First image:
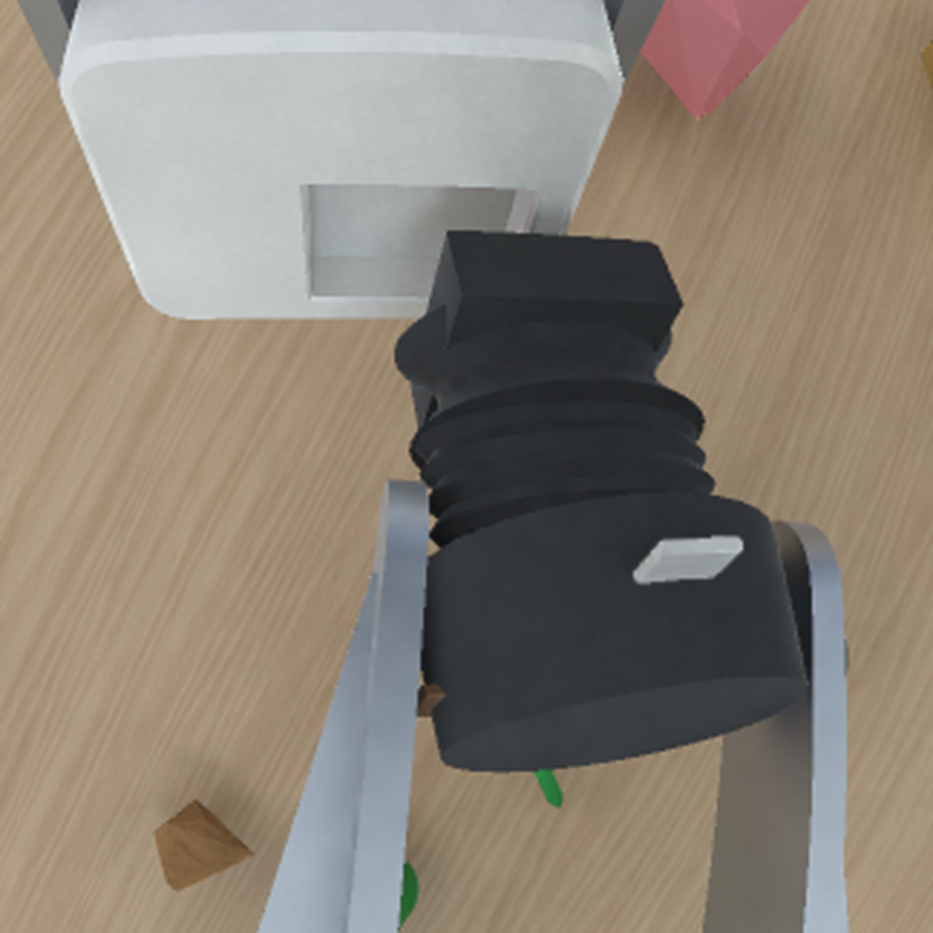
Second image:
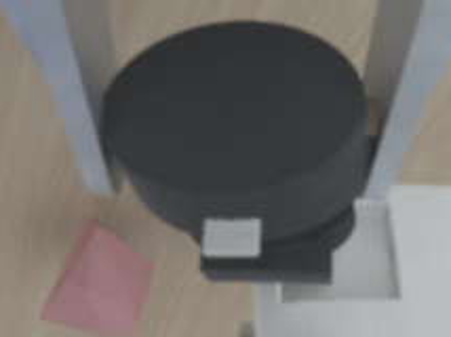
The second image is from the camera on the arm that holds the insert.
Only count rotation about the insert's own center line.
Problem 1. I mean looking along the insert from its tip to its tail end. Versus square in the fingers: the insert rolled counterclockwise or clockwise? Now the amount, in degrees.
2.6° counterclockwise
